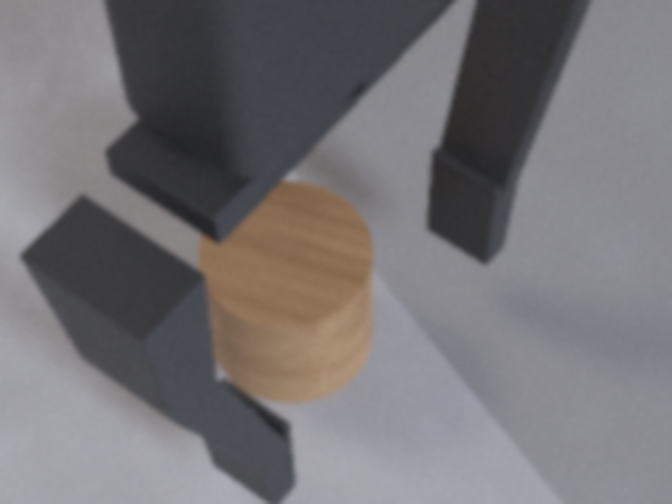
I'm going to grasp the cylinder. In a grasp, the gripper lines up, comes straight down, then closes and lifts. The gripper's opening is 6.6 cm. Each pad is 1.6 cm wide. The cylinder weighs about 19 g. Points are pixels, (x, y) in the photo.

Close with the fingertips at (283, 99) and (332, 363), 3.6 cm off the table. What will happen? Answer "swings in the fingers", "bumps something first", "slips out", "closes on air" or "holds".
closes on air
